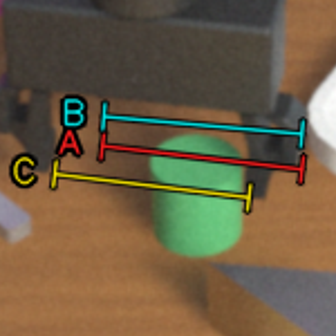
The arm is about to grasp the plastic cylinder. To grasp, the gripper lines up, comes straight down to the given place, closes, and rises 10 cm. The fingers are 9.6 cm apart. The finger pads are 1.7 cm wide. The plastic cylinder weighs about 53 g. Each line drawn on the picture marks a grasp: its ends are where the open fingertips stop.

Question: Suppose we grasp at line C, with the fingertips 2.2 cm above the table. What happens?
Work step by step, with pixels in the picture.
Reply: Open fingertips: (54, 174) and (248, 197)
Way in: clear.
The fingers overlap it by 1.8 cm from their tips.
Width at the pads: 4.3 cm
Once gripped, the pads press on it head-on.
Weight: about 53 g
Center of mass: (197, 195), 0.1 cm horizontally from the middle of where it's gripped
The pads can hold that.
Answer: It's held firmly, and lifts cleanly.
